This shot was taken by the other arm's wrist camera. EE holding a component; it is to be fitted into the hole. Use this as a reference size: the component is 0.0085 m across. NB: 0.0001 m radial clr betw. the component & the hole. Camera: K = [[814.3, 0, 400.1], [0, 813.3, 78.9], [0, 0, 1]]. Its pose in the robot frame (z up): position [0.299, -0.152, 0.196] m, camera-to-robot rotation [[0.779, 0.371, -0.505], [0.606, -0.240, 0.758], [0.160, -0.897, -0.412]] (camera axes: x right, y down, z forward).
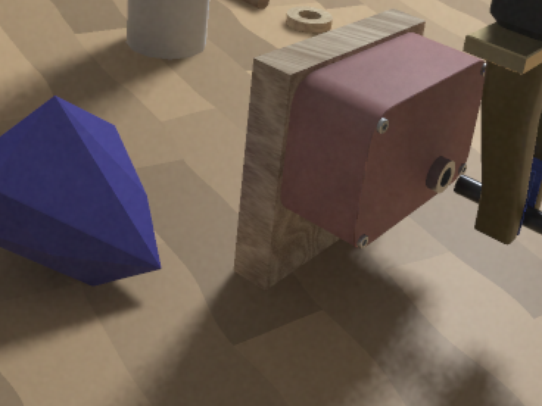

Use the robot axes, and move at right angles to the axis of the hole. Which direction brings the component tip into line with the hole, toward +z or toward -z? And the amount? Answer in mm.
0.0 mm
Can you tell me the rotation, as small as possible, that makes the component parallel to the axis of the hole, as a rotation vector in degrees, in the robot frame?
[0, 0, 0]
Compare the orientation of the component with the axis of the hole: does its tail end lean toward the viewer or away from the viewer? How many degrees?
0°
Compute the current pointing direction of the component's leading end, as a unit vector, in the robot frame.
[-1.00, -0.08, 0.00]
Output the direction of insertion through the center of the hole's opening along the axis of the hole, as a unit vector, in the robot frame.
[-1.00, -0.07, 0.00]
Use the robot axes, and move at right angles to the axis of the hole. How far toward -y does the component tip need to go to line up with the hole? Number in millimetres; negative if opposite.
+0.1
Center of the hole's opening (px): (446,177)
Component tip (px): (459,183)
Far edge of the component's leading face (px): (462,185)
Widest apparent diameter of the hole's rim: 21 px
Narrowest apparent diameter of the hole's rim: 7 px
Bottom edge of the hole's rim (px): (441,186)
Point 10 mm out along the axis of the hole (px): (466,187)
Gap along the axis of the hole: 6.4 mm
